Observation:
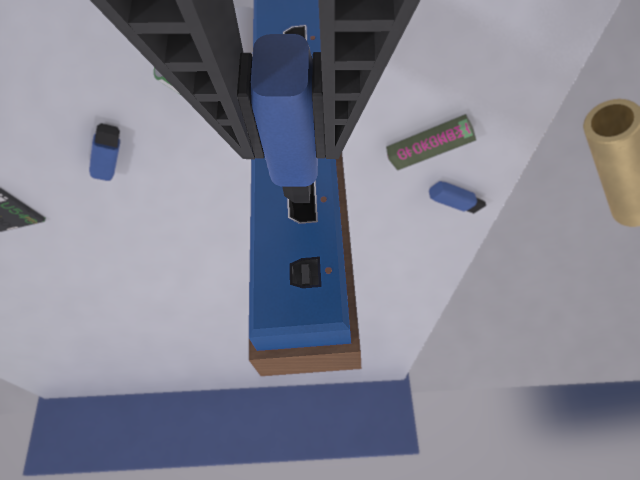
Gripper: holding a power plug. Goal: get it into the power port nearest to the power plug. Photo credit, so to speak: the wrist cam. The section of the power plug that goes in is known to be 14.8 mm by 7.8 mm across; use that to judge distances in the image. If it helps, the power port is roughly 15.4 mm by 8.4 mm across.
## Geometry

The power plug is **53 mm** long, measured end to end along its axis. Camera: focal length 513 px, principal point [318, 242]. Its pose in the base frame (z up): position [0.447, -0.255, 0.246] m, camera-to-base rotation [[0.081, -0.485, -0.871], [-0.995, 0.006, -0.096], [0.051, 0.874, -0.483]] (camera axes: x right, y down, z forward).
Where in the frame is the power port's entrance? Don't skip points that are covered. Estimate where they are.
[302, 201]

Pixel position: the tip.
[297, 181]

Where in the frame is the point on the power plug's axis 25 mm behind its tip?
[291, 137]

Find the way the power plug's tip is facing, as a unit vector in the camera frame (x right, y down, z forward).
[0.03, 0.34, 0.94]

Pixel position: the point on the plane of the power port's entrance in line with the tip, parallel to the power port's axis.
[302, 201]

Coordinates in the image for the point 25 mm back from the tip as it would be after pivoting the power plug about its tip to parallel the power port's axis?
[285, 125]

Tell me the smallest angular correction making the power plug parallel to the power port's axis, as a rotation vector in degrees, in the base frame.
[-1, 9, 3]

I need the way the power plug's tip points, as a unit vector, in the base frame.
[-0.98, -0.12, -0.15]

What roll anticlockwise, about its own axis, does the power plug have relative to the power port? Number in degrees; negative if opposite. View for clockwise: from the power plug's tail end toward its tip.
-4.3

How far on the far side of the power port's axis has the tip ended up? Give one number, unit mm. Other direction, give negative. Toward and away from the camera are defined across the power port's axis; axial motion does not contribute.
+0.1

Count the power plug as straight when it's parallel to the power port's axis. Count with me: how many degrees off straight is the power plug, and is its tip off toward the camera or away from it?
9.1 degrees, away from the camera.

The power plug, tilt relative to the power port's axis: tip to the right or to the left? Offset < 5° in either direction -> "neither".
neither

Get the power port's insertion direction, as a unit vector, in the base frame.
[-0.99, -0.17, 0.00]
